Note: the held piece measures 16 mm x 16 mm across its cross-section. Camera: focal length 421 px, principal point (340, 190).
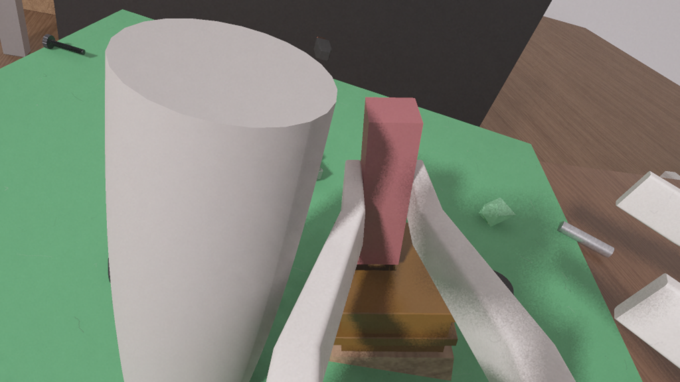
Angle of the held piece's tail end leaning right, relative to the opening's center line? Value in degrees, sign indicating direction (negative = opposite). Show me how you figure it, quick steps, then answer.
Tip at (376, 249)
50 mm back along its center line: (388, 143)
If it were straight, that would be at (383, 143)
The difference has a component of 4.9 px right
At about 3.08 px/mm, that's 4.9 / 3.08 = 1.6 mm
Its tail end leans asin(1.6 / 50) = 2° that way, so its tip points left
Final answer: +2
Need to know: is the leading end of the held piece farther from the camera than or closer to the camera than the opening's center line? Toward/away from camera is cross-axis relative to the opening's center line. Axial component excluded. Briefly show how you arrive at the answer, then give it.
Tip at (376, 249), opening at (373, 254)
Gap along the axis ≈ 6.9 mm
Pushed straight in, it lands at (375, 260)
Its miss has a component of 6.0 px closer to the camera
Scale that way ≈ 1.8 px/mm
Offset = 6.0 / 1.8 = 3.3 mm
Final answer: Closer
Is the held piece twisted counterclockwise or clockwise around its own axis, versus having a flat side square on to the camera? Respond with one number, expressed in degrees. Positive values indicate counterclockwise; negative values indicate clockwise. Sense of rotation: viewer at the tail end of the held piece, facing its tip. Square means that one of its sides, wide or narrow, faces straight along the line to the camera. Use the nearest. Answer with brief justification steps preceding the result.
Across its tip, its midline runs from (356, 248) to (395, 249)
Square to the camera, that would run from (356, 246) to (396, 251)
So it's rolled about 10° counterclockwise
Final answer: +10
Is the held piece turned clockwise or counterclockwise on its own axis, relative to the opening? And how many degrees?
Counterclockwise, 2°
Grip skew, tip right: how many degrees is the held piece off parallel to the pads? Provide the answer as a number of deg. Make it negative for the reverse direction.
-1
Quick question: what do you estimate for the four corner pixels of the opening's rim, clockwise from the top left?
(353, 240), (391, 240), (395, 269), (354, 269)
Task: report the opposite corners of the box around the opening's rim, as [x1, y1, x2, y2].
[353, 240, 395, 269]
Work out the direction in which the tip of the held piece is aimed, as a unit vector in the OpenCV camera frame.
[-0.03, 0.77, 0.63]
